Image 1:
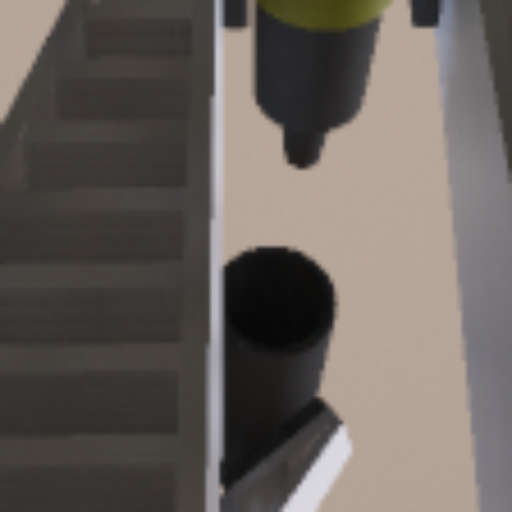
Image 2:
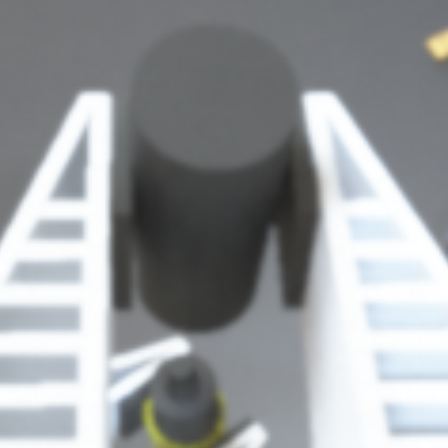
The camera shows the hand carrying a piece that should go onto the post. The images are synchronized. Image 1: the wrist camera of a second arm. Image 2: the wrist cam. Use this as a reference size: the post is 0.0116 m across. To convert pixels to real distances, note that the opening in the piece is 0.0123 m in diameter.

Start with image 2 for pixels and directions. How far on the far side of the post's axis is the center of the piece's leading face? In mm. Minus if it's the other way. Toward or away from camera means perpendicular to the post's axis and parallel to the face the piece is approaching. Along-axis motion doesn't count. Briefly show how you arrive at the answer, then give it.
Image 2: leading end at (196, 277), post at (180, 365)
Image 1: leading end at (274, 299), post at (302, 155)
Let g be the gap along the axis, d the offset away from image 2's camera, and s the offset to the right in image 2
s ≈ 3.1 mm
In image 2 it looks 10.1 mm out along the axis: 0.32 g + 0.95 d - 0.03 s = 10.1
In image 1 it looks 16.9 mm out along the axis: 0.64 g - 0.5 d - 0.58 s = 16.9
Solving: g = 29.8 mm, d = 0.7 mm
Answer: 0.7
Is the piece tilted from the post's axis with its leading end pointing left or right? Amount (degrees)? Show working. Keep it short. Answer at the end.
Leading end at (196, 277)
30 mm back along its center line: (210, 145)
If it were straight, that would be at (188, 152)
The difference has a component of 21.8 px right
At about 10.73 px/mm, that's 21.8 / 10.73 = 2.0 mm
Its back end leans asin(2.0 / 30) = 4° that way, so its leading end points left
Answer: 4° left
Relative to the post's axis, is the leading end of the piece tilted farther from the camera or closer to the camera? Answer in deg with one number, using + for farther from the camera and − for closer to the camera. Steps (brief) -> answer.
Leading end at (196, 277)
30 mm back along its center line: (210, 145)
If it were straight, that would be at (188, 152)
The difference has a component of 4.9 px farther from the camera
At about 9.49 px/mm, that's 4.9 / 9.49 = 0.5 mm
Its back end leans asin(0.5 / 30) = 1° that way, so its leading end points closer to the camera
Answer: -1
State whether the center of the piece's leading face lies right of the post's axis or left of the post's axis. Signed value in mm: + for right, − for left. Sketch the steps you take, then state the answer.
Leading end at (196, 277), post at (180, 365)
Gap along the axis ≈ 29.9 mm
Pushed straight on, it lands at (201, 358)
Its miss has a component of 21.7 px right
Scale that way ≈ 6.97 px/mm
Offset = 21.7 / 6.97 = 3.1 mm
Answer: 3.1
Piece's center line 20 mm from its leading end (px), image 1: (262, 378)
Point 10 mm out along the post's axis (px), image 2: (177, 342)
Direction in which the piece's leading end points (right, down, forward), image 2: [-0.03, 0.35, 0.94]
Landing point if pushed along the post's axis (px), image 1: (290, 131)
